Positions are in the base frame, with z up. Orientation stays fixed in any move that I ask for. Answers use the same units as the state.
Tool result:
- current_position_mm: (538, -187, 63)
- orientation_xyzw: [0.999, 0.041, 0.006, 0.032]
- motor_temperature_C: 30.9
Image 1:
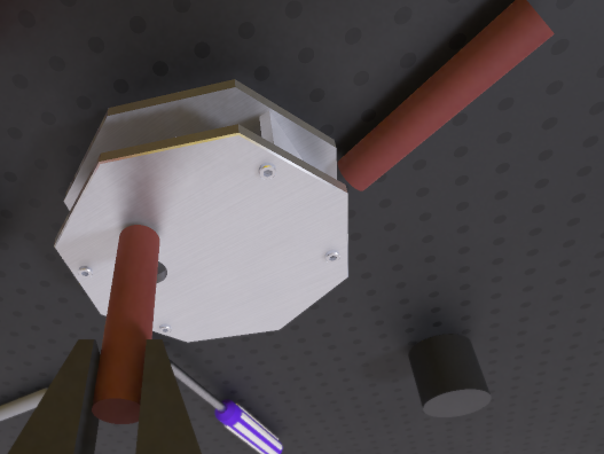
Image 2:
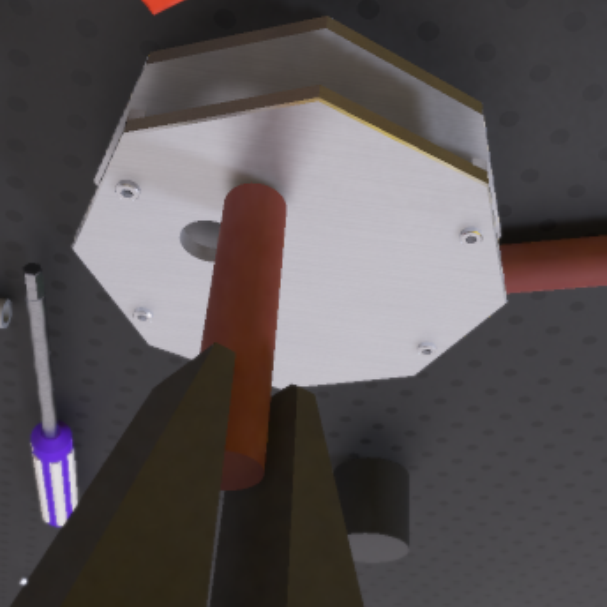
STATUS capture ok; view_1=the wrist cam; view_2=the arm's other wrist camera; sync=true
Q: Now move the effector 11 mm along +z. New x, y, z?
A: (538, -187, 74)

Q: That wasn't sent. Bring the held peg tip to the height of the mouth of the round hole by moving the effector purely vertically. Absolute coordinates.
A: (538, -187, 61)
